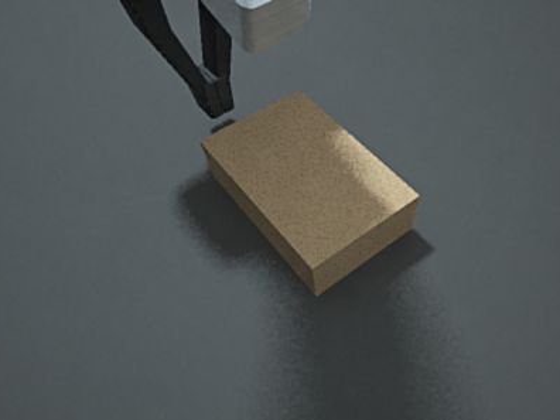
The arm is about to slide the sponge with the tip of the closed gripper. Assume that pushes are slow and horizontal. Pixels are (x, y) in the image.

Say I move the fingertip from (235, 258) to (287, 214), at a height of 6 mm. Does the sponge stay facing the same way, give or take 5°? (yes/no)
yes
